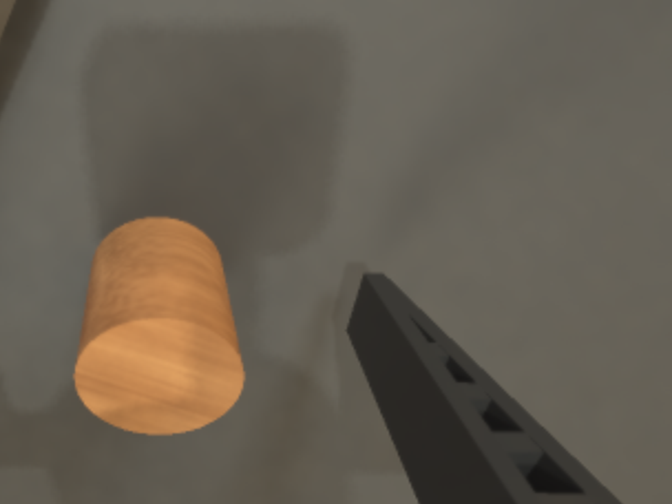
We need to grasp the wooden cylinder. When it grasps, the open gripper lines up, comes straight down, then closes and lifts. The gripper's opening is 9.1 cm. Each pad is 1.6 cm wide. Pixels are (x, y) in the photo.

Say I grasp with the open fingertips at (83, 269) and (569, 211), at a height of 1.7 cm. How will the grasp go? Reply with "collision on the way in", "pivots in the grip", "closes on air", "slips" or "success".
collision on the way in
